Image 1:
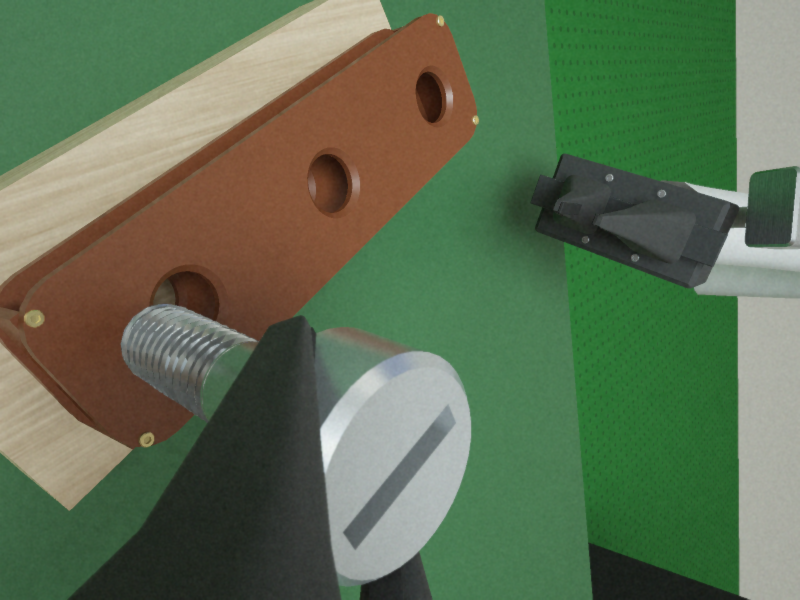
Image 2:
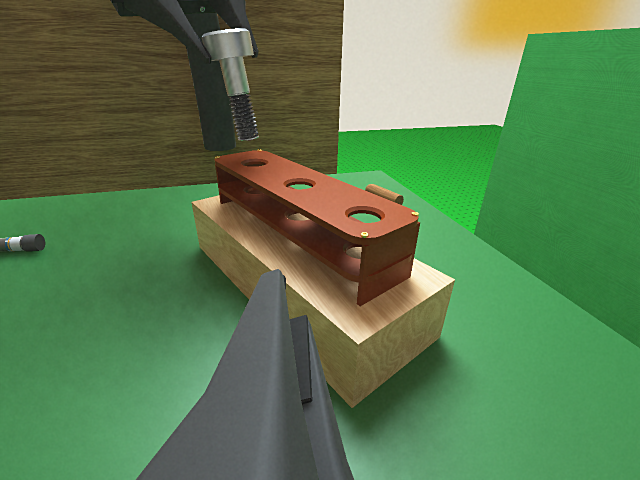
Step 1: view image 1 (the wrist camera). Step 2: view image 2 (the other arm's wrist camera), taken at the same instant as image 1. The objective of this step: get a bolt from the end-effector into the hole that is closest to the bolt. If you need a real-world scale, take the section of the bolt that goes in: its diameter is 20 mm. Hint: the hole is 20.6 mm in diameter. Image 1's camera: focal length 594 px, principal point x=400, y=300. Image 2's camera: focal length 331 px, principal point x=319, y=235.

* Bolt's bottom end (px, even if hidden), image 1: x=159, y=340
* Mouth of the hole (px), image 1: x=191, y=306
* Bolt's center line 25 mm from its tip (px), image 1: x=210, y=368
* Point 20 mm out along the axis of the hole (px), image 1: x=228, y=312
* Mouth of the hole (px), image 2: x=254, y=162
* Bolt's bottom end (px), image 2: x=248, y=138
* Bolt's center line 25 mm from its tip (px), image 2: x=242, y=109
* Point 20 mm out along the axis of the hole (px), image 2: x=252, y=139
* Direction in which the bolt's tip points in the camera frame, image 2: [0.12, 0.87, 0.47]
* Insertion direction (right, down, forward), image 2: [-0.01, 0.88, 0.48]
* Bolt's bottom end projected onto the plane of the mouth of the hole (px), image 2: x=250, y=157
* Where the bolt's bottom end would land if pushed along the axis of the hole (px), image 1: x=130, y=333

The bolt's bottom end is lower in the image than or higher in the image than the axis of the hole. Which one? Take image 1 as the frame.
Lower

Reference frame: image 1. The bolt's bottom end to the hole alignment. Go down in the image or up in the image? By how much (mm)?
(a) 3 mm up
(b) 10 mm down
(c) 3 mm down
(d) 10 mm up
d

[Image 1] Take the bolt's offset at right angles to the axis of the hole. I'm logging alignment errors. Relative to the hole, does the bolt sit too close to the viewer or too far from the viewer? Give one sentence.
It sits too close to the viewer.

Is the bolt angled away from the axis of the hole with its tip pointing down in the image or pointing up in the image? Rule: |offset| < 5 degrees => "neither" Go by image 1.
Up

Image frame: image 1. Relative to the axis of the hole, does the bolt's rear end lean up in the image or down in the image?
Down

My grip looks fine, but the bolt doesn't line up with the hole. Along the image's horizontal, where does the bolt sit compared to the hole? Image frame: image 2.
To the left of it.

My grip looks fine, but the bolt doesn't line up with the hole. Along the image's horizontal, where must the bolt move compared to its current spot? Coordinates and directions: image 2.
To the right of it.
